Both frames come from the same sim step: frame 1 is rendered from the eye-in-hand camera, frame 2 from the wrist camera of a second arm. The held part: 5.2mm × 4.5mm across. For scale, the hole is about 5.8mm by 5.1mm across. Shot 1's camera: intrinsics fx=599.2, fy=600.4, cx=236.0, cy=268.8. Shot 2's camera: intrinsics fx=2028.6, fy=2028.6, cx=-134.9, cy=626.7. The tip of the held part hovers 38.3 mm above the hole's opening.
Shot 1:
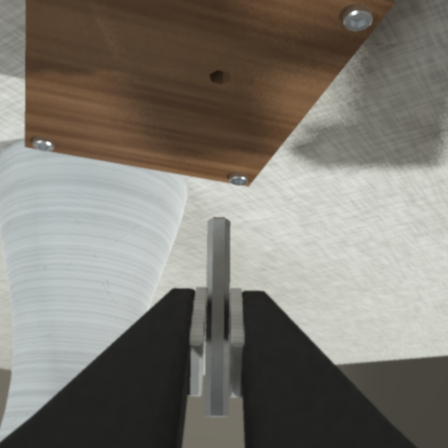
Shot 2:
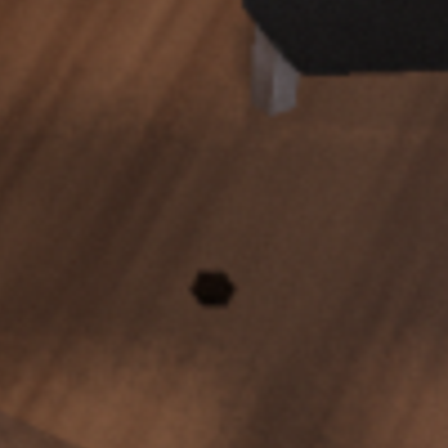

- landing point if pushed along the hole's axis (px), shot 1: x=224, y=76
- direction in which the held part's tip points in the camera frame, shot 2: [0.13, 0.38, 0.92]
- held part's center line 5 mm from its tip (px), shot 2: x=276, y=65
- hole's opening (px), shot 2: x=212, y=288
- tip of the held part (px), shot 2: x=273, y=96
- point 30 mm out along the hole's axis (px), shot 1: x=216, y=186

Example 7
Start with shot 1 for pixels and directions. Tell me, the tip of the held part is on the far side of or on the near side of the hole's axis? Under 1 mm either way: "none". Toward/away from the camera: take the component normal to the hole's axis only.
none
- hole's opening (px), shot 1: x=220, y=77

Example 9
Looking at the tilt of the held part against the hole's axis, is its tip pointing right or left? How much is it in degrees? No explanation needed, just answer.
left, 1.3°
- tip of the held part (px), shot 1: x=219, y=219
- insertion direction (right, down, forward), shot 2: [0.00, 0.38, 0.92]

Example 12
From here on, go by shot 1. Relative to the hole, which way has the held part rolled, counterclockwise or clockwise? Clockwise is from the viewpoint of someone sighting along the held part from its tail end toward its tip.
counterclockwise

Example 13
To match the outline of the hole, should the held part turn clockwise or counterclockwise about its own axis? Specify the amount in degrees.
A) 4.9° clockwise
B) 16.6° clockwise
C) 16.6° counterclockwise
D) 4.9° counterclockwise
B
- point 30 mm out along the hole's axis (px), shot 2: x=256, y=137
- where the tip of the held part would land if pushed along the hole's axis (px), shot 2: x=215, y=296
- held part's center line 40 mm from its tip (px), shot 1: x=216, y=401

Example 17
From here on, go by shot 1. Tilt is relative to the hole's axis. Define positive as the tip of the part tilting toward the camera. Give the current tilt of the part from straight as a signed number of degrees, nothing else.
7.0

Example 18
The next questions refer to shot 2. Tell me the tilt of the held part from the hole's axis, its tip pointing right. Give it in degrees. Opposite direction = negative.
6.8
